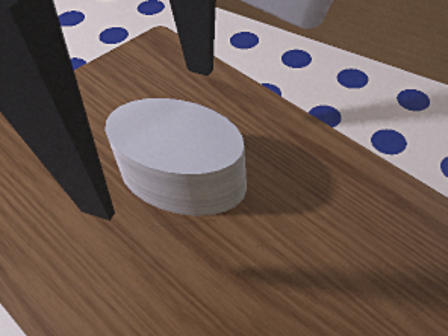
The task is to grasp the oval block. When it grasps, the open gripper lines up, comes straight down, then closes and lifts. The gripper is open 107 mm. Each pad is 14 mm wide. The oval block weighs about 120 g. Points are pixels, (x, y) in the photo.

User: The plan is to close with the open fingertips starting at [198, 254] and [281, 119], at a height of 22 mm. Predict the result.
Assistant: It slips out as the fingers close.
